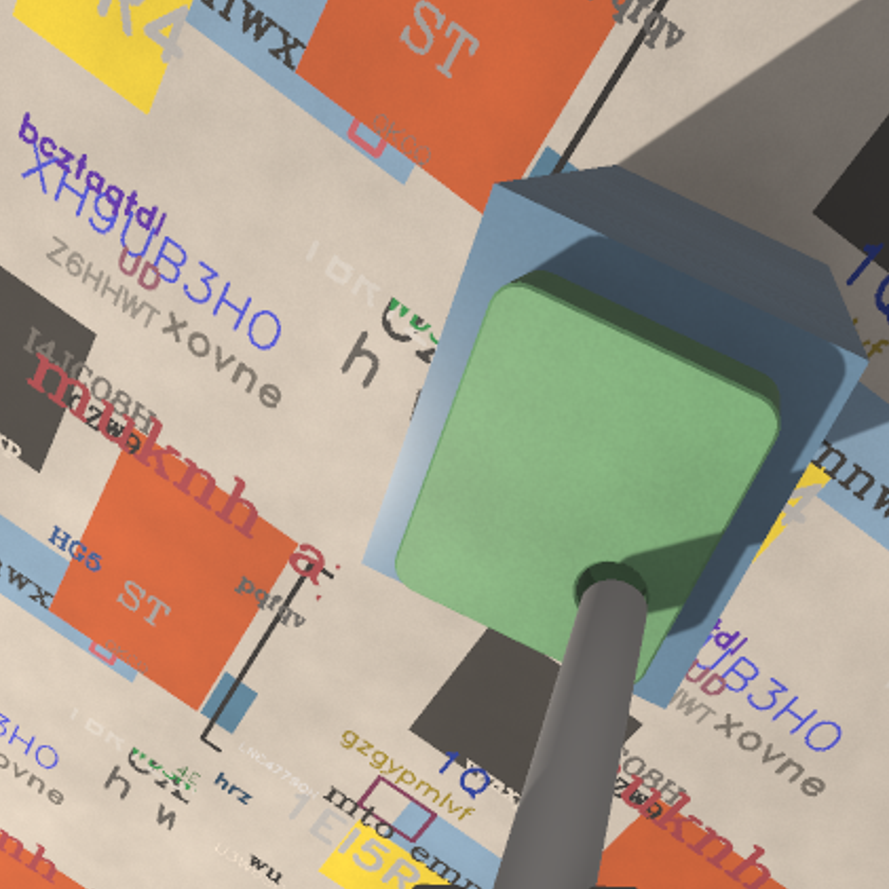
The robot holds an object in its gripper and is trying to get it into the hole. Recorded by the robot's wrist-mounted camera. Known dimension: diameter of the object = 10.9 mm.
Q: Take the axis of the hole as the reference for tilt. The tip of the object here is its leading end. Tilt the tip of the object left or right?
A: Right
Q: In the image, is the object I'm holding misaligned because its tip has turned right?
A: No
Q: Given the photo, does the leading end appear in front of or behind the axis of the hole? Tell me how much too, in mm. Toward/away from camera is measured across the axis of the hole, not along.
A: In front, 0.9 mm
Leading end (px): [613, 608]
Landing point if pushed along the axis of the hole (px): [619, 592]
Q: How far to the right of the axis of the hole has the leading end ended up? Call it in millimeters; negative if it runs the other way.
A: +1.2
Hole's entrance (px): [610, 595]
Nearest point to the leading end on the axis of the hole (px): [605, 610]
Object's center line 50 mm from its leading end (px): [551, 862]
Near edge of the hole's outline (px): [621, 565]
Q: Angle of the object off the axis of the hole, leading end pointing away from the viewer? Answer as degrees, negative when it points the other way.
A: -5.5
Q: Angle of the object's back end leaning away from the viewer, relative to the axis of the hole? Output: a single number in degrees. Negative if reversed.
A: +5.5
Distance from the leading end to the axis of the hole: 1.5 mm
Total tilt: 6.3 degrees
